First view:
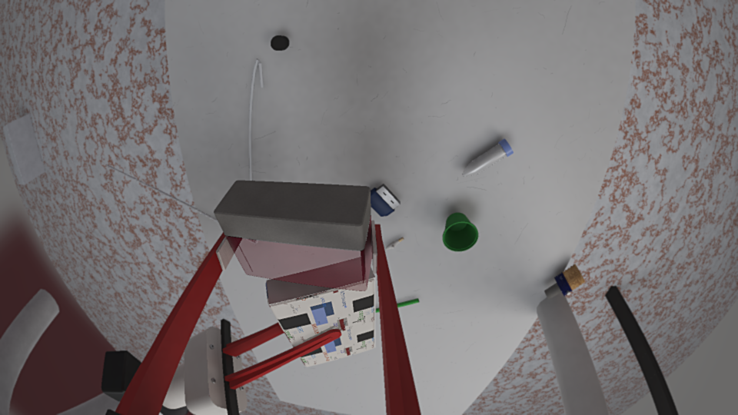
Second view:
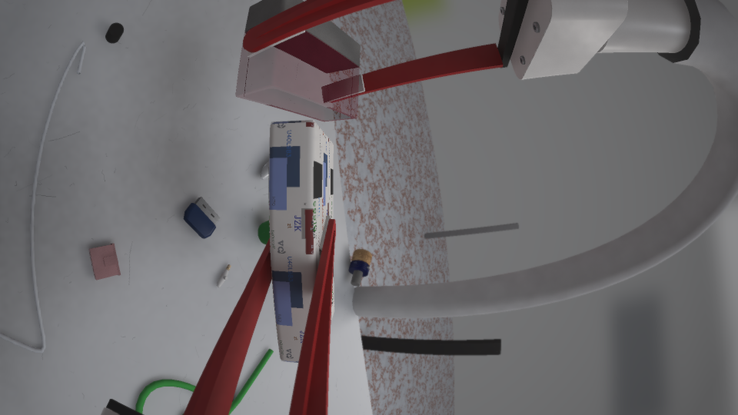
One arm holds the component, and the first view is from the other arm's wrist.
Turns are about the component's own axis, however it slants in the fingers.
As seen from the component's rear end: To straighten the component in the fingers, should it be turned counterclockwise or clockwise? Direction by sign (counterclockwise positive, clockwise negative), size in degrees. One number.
0
